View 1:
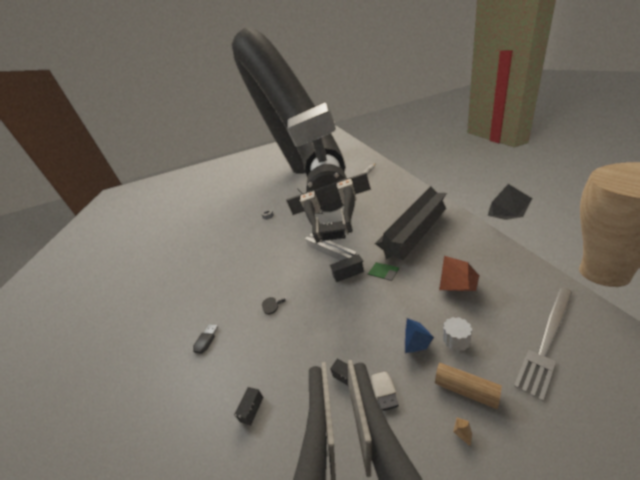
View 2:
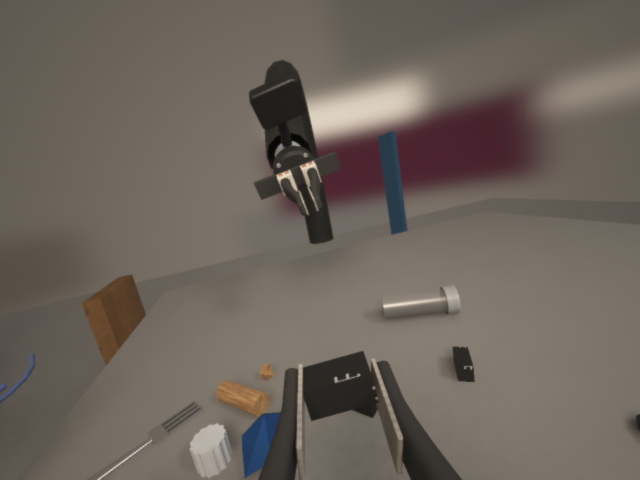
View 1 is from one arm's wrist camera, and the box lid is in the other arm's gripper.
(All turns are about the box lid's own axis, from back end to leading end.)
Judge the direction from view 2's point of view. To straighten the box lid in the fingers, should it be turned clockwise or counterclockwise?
clockwise
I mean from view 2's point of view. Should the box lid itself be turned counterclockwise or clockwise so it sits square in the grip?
clockwise
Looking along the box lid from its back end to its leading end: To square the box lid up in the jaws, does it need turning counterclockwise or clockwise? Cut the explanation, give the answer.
clockwise
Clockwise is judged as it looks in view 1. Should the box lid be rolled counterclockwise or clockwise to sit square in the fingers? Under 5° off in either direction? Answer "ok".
counterclockwise
